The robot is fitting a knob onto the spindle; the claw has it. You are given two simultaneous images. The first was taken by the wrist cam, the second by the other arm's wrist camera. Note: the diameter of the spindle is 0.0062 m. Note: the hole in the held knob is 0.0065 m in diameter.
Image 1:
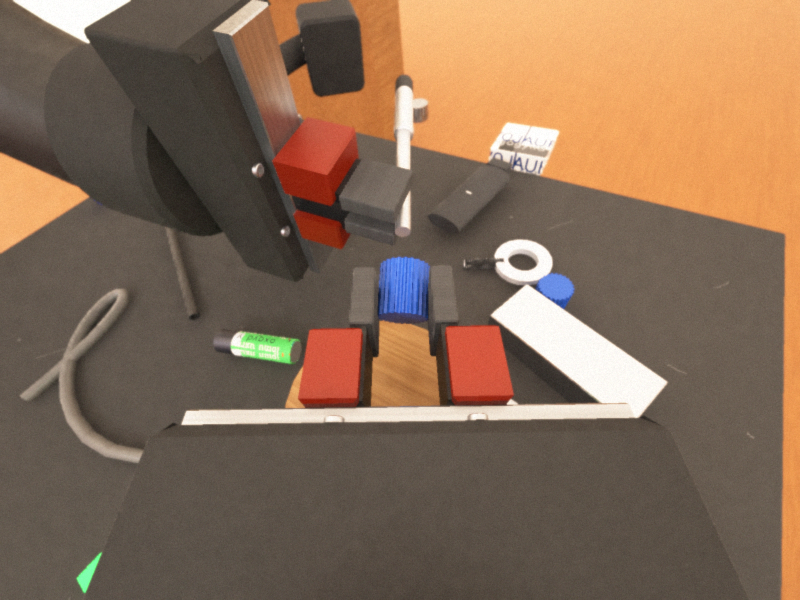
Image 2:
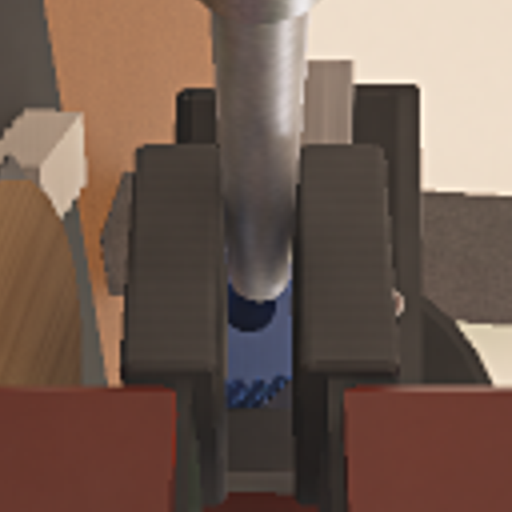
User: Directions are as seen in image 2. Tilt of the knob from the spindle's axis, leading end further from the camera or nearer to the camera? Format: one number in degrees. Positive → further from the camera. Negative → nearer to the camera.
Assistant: 2
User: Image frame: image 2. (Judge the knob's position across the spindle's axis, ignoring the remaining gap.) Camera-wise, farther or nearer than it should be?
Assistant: Farther
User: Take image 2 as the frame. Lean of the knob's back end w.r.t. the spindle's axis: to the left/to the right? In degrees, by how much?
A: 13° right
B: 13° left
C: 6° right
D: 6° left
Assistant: B
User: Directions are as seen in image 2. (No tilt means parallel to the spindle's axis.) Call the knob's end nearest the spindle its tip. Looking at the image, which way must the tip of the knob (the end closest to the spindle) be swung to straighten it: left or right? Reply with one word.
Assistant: left
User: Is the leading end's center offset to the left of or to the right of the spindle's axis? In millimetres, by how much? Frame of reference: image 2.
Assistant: left, 1.3 mm
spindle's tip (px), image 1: [402, 231]
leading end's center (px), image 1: [405, 267]
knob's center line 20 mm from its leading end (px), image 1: [402, 318]
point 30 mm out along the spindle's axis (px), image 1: [401, 297]
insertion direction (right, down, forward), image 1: [0.02, -0.88, 0.47]
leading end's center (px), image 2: [247, 304]
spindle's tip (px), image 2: [259, 271]
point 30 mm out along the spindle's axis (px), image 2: [259, 344]
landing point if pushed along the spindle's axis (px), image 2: [246, 261]
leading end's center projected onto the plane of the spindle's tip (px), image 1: [405, 233]
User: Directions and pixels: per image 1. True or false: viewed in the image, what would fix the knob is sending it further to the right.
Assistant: False
